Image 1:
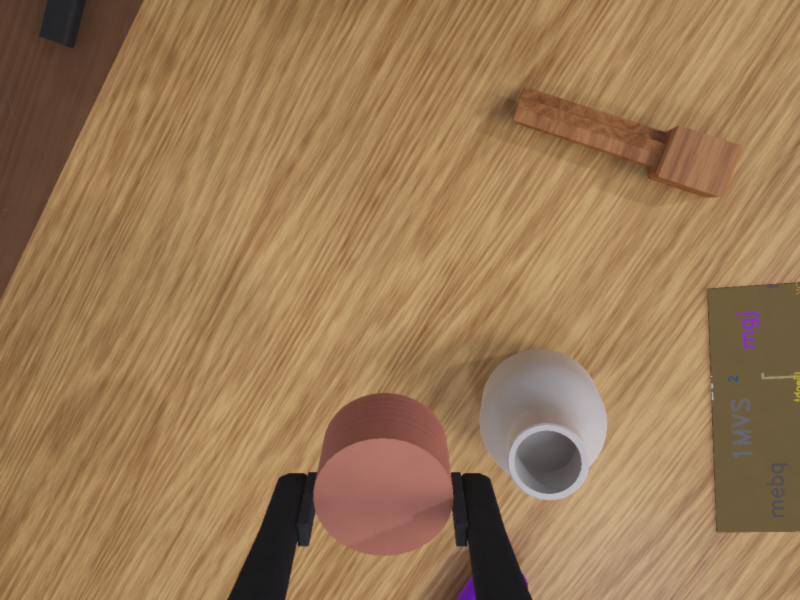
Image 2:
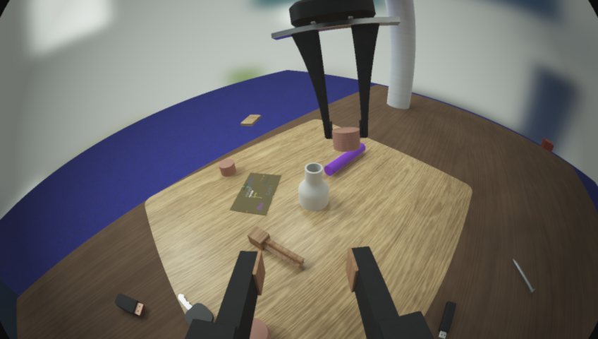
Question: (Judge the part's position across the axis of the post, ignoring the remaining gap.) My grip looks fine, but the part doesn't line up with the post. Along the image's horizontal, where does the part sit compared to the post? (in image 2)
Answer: To the right of it.

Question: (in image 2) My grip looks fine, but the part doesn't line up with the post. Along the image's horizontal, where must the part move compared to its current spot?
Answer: To the left of it.

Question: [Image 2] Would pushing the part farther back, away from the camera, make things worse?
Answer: No

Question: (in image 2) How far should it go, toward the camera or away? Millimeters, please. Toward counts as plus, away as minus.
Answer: -22 mm

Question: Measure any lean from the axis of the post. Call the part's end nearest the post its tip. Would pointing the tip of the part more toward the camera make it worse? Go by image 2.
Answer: Yes

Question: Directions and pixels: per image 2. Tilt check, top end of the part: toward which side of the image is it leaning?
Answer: Left

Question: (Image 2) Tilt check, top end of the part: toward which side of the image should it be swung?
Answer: Right

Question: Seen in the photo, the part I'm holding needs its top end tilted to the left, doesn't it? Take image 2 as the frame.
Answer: No
